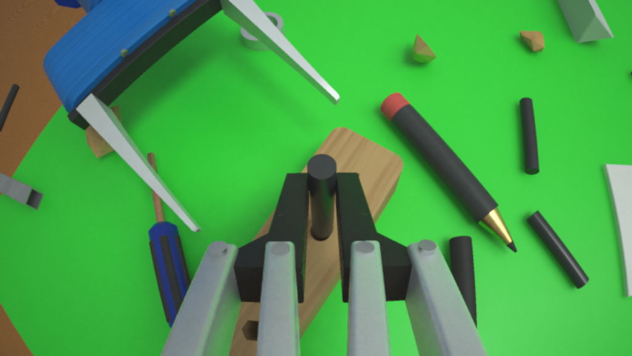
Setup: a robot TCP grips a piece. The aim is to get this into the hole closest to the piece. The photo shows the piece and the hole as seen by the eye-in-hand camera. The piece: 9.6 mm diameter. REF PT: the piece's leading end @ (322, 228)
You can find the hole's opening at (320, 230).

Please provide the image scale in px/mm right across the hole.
2.2
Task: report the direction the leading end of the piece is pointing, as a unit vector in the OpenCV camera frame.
[0.01, 0.48, 0.88]
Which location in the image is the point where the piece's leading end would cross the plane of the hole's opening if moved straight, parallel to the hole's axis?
(323, 229)
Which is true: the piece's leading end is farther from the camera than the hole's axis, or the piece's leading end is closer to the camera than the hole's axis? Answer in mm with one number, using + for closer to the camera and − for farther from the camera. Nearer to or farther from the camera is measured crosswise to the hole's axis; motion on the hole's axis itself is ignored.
0
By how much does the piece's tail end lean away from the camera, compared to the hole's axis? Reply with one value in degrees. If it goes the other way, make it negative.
+5
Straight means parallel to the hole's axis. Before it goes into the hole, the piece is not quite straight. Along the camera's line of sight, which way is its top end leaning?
Away from the camera
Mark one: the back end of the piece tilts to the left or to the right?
right
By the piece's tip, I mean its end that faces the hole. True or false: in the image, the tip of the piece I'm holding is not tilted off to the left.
False
